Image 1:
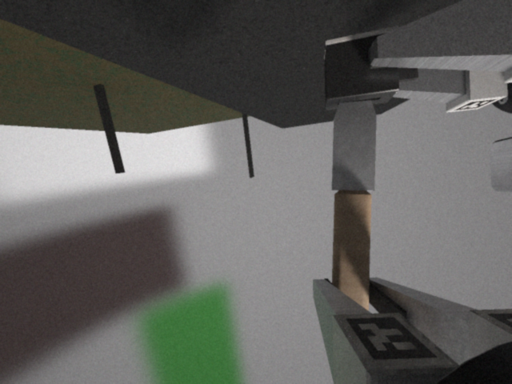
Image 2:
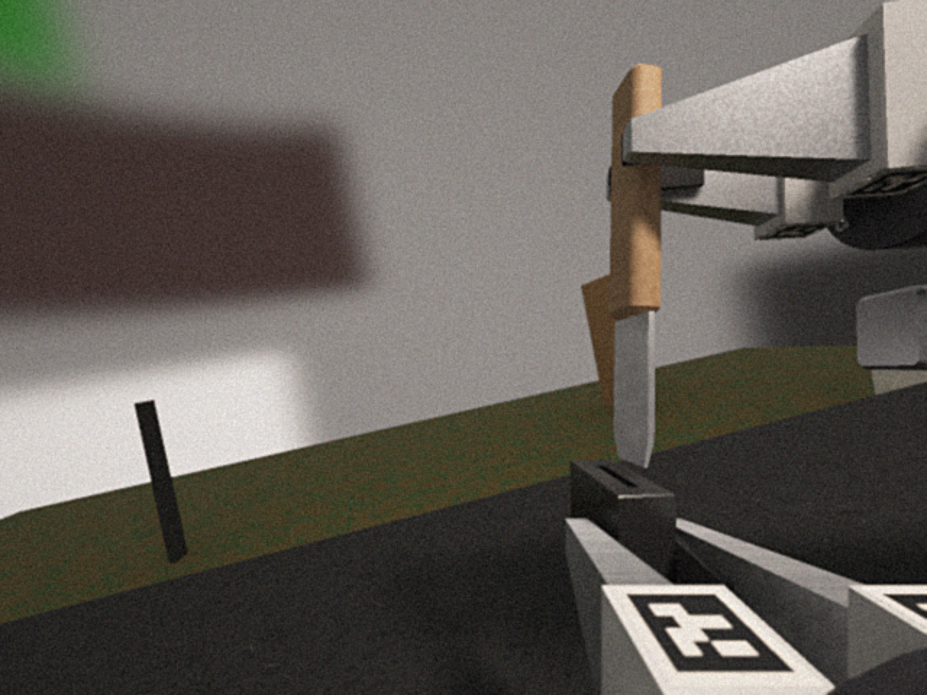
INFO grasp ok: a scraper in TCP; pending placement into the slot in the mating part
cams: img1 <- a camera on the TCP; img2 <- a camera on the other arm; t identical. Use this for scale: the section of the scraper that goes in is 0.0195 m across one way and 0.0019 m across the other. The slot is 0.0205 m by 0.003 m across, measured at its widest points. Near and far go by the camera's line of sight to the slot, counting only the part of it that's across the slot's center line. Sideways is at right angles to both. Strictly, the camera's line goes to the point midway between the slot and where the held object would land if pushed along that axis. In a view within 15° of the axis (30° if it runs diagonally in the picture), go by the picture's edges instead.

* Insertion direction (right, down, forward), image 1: [-0.03, -1.00, -0.02]
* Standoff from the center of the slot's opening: 2.8 mm
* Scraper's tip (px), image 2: (631, 462)
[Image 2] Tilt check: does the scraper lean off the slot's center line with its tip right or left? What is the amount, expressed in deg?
1° left
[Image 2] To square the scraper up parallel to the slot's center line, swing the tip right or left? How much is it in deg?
1° right
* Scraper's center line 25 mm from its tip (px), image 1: (353, 151)
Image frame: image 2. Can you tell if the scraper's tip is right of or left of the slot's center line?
Right
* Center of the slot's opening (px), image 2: (615, 475)
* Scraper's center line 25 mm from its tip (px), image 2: (632, 379)
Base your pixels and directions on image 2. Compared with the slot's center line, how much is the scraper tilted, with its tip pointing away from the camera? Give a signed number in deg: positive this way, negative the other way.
-4
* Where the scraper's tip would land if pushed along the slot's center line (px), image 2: (632, 471)
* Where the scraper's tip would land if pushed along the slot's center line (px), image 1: (354, 96)
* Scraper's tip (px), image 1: (354, 102)
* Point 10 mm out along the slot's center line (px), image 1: (358, 120)
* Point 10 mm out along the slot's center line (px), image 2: (614, 440)
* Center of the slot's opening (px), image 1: (358, 101)
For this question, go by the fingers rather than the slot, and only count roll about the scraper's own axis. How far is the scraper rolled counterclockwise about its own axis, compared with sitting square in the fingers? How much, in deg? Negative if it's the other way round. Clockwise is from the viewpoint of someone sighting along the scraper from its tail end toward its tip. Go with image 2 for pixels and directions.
16
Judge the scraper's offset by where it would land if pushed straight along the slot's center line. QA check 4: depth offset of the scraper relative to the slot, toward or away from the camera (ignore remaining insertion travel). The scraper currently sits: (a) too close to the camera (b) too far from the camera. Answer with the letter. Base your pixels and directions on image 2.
b
